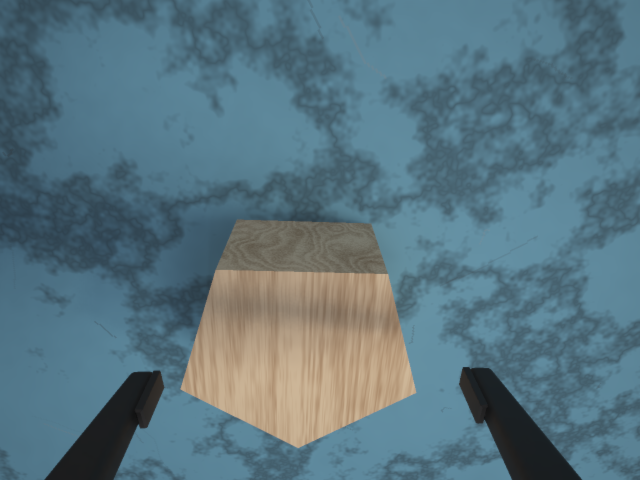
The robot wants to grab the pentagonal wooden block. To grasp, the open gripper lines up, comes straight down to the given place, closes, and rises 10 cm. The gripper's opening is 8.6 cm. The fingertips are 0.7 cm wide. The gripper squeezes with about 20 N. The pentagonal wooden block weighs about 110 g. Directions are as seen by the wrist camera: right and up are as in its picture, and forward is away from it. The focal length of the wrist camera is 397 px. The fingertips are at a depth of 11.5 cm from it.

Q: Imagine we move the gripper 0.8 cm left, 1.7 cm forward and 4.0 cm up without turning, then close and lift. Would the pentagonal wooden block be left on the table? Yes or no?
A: Yes

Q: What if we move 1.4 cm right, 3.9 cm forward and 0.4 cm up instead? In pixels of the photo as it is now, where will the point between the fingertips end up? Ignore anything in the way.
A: (351, 332)

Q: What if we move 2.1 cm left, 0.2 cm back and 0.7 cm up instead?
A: (240, 355)

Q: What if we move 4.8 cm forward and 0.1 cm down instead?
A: (314, 337)
